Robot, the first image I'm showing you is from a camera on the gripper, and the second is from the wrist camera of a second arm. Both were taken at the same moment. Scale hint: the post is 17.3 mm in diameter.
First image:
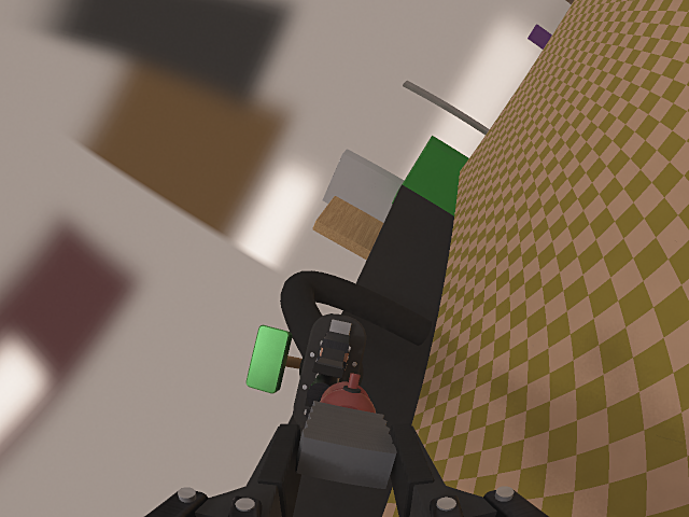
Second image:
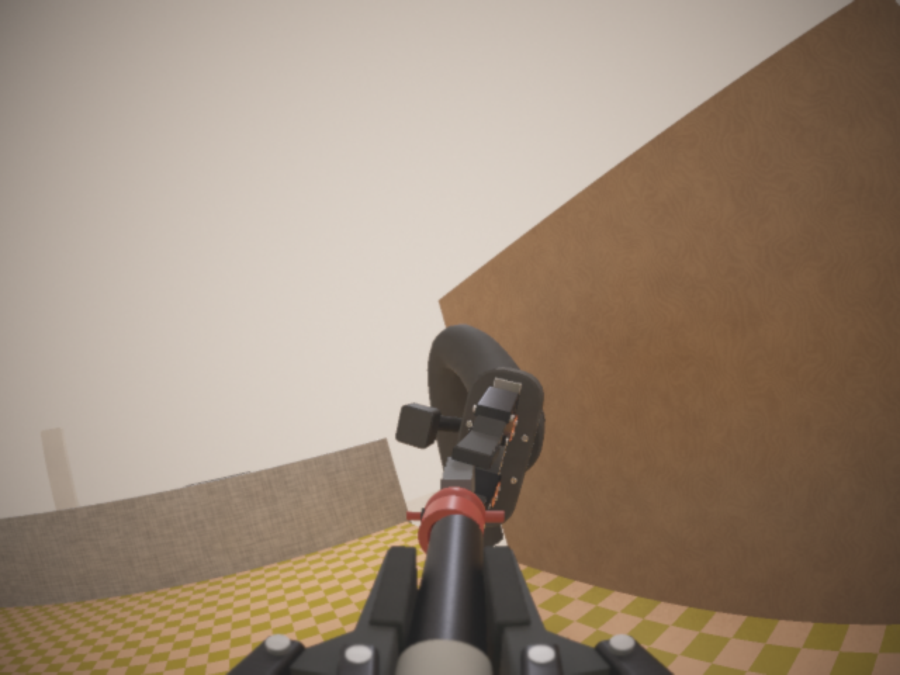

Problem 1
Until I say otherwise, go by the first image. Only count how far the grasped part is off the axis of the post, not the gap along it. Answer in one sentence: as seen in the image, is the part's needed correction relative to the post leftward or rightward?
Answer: Its needed correction is leftward.

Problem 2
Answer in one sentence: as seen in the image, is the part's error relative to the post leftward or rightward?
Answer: Its error is rightward.

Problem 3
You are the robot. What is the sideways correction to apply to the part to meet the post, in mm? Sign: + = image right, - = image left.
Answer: -15.1 mm

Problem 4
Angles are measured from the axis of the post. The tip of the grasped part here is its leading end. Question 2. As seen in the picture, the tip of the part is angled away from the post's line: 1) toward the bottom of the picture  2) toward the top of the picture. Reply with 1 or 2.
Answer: 2

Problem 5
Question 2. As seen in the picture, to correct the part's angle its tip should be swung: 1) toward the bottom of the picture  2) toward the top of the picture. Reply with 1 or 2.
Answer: 1
